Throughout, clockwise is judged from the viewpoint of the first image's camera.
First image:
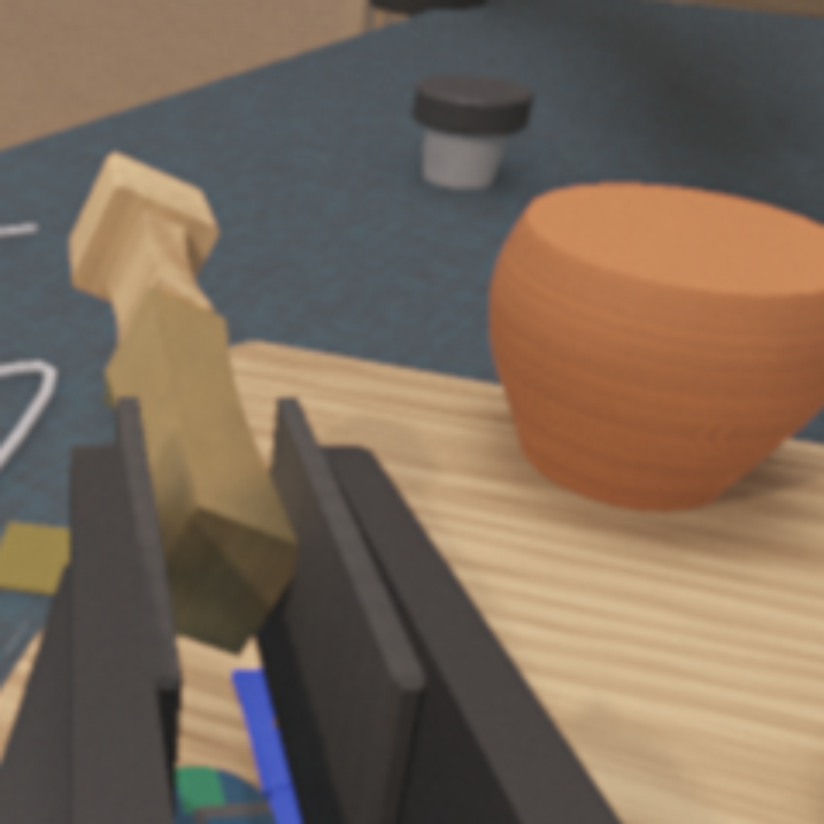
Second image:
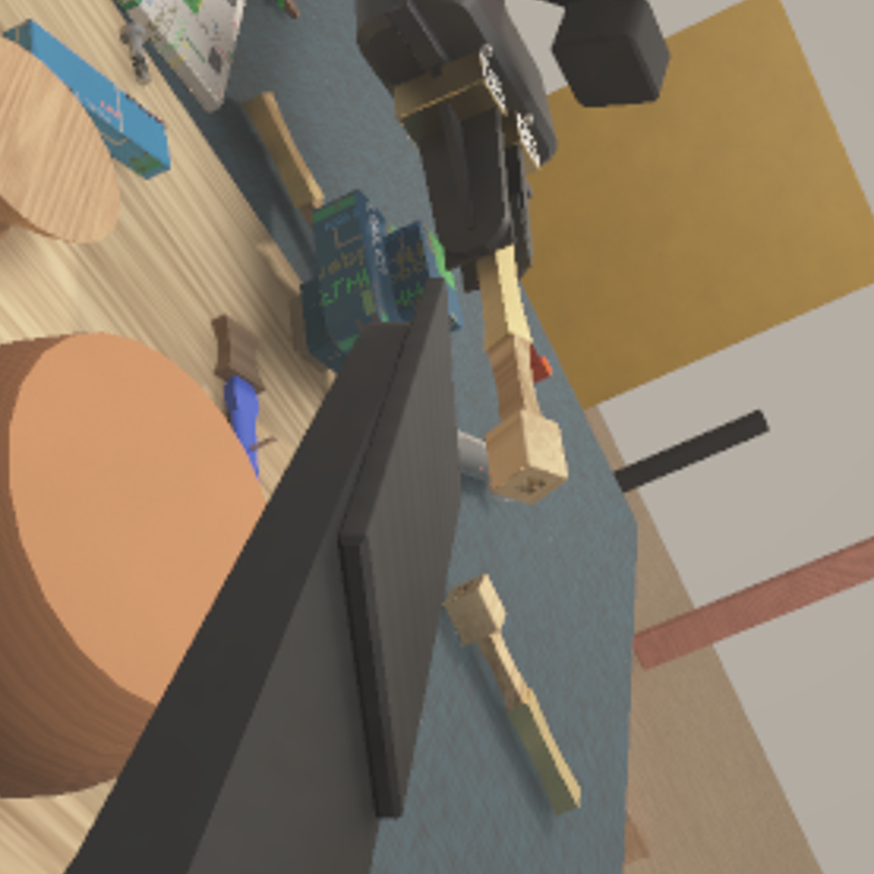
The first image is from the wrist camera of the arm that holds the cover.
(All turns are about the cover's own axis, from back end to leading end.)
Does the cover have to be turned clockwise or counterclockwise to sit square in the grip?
Counterclockwise

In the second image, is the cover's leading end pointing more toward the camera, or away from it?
Toward

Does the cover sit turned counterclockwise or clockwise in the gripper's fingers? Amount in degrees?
Clockwise, 24°
